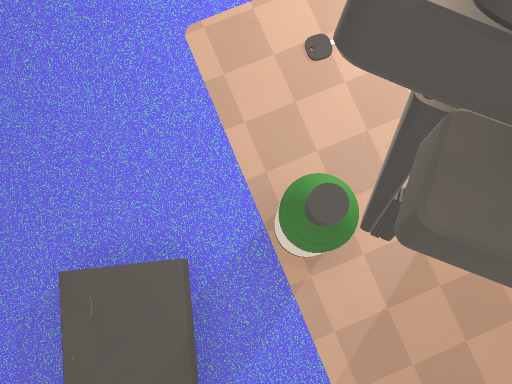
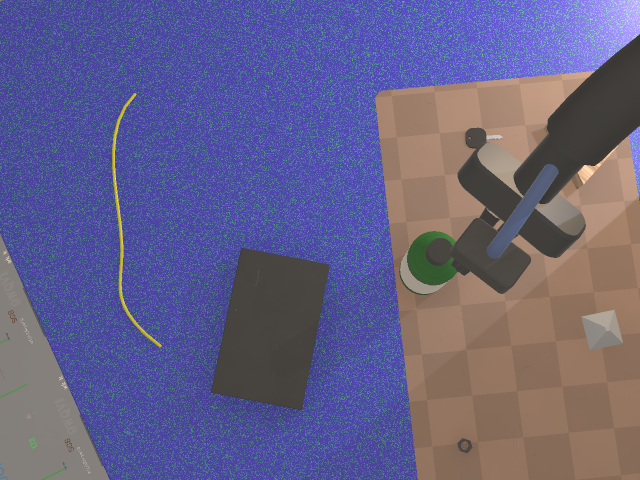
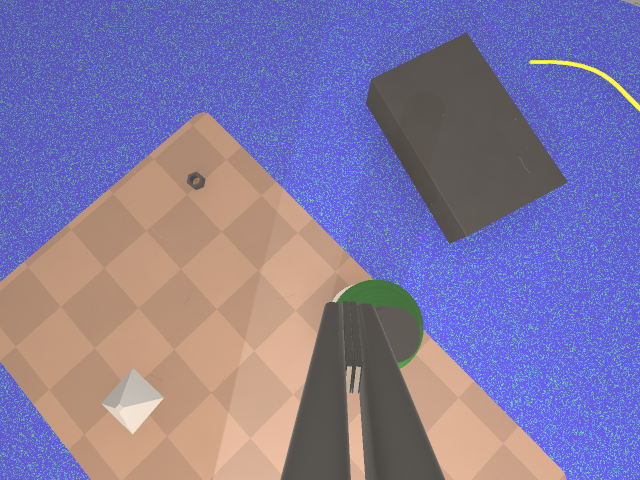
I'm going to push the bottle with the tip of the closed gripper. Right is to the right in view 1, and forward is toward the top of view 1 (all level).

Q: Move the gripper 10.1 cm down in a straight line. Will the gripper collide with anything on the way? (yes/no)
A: yes
